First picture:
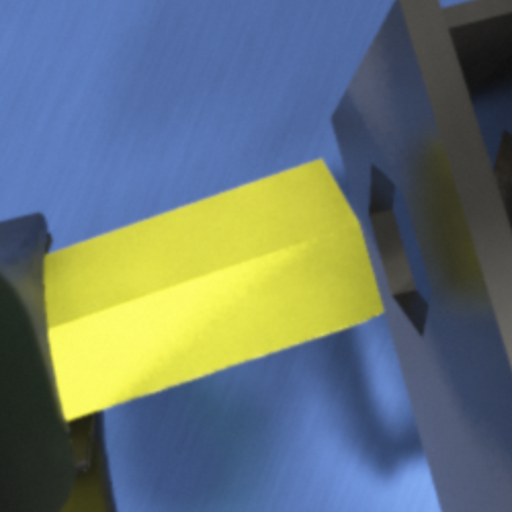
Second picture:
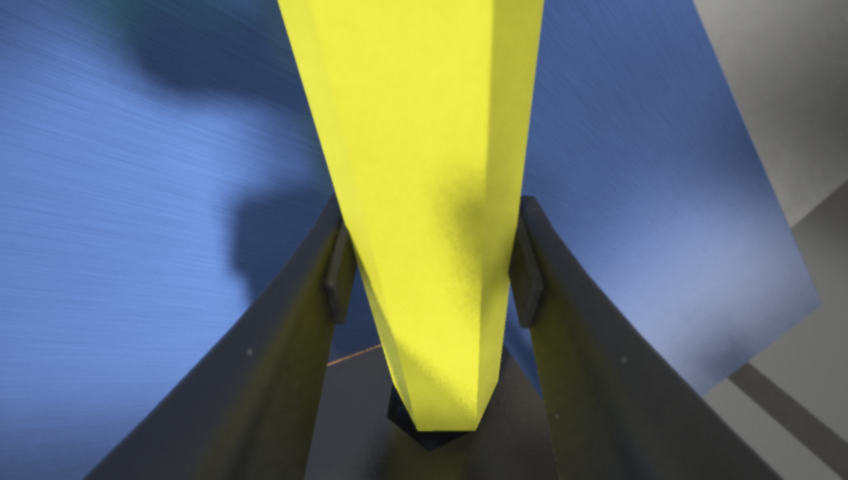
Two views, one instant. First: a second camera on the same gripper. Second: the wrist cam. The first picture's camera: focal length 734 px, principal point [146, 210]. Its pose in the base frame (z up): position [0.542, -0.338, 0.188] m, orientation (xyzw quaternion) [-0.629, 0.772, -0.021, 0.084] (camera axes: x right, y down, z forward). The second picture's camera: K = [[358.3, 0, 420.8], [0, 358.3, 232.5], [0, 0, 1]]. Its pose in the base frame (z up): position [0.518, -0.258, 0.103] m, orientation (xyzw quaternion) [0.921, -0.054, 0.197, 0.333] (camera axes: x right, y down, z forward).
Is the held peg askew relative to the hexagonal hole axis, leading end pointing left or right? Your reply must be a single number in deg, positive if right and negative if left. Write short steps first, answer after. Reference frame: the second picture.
Leading end at [445, 381]
50 mm back along its center line: [435, 272]
If it were straight, that would be at [455, 265]
The difference has a component of 20.0 px left
At about 4.71 px/mm, that's 20.0 / 4.71 = 4.2 mm
Its back end leans asin(4.2 / 50) = 5° that way, so its leading end points right
So: 5

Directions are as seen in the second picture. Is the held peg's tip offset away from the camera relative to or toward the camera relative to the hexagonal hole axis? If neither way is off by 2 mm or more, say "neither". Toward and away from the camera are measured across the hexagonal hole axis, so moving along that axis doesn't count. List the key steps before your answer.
The second picture: leading end at [445, 381], hexagonal hole at [434, 396]
The first picture: leading end at [346, 241], hexagonal hole at [396, 248]
Let g be the gap along the axis, d the offset away from the second picture's camera, and s the offset to the right in the second picture
s ≈ 3.1 mm
In the second picture it looks 4.3 mm out along the axis: 0.43 g + 0.9 d - 0.03 s = 4.3
In the first picture it looks 7.8 mm out along the axis: 0.97 g + 0.21 d - 0.11 s = 7.8
Solving: g = 8.2 mm, d = 1.0 mm
So: neither

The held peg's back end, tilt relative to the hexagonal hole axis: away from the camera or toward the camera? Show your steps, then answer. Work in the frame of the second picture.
If it were straight, the held peg would be seen about 28° from end-on
It's seen about 25° from end-on
Its back end leans 28 - 25 = 3° toward the camera, so its leading end points away from the camera
So: toward
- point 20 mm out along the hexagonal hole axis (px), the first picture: [284, 275]
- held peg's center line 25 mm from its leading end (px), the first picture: [211, 287]
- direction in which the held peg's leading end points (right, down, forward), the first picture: [0.94, -0.33, -0.06]
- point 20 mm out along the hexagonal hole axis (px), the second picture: [435, 362]
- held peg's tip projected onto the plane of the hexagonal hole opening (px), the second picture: [444, 394]
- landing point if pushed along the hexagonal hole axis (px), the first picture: [392, 230]
